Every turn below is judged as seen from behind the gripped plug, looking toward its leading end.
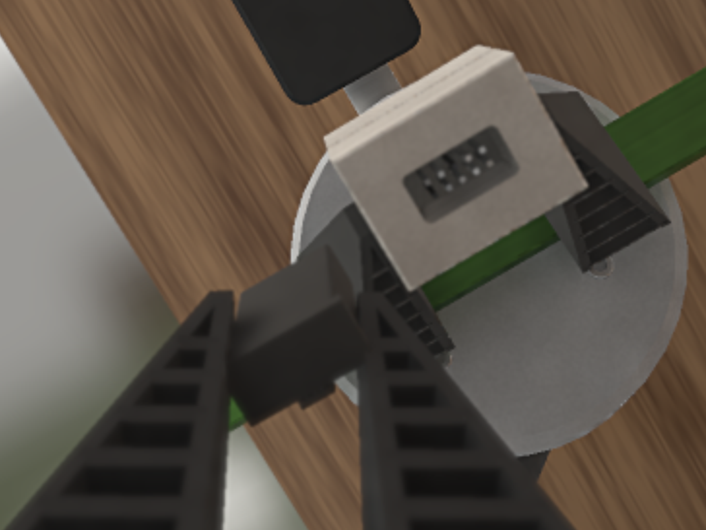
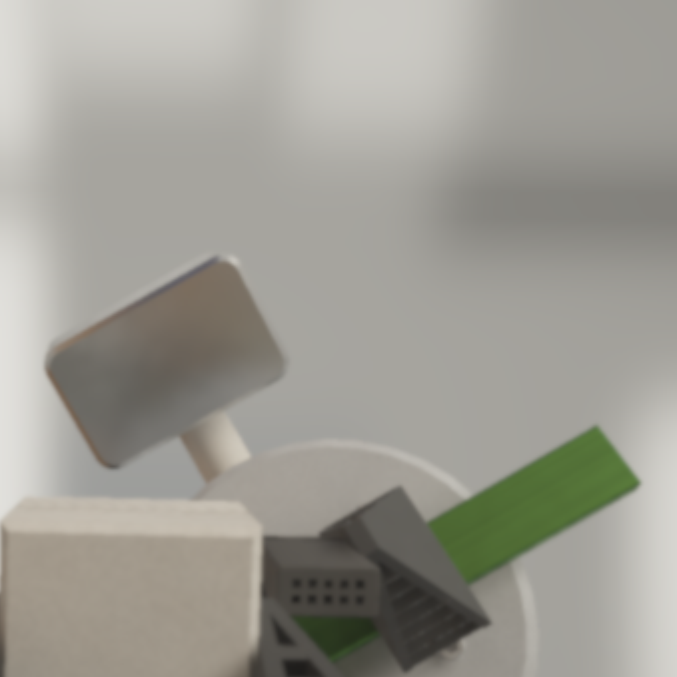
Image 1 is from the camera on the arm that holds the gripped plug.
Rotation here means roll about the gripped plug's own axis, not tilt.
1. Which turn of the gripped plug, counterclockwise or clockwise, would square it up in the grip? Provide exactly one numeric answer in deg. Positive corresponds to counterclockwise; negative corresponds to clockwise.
-31

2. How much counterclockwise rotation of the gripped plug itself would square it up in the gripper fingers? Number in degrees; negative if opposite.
-31
